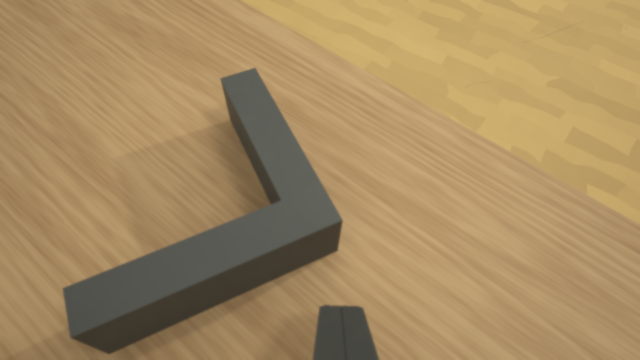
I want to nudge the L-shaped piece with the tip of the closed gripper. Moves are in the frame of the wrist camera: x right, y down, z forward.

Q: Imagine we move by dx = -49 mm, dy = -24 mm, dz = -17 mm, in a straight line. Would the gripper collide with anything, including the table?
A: No.

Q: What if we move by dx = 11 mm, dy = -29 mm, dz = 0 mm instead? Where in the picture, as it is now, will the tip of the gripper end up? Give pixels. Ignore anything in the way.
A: (372, 225)

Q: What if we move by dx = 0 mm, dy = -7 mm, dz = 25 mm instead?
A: (337, 273)

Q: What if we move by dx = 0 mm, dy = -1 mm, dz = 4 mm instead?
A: (340, 303)

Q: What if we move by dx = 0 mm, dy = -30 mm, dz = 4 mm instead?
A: (340, 219)

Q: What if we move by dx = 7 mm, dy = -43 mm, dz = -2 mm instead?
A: (361, 181)
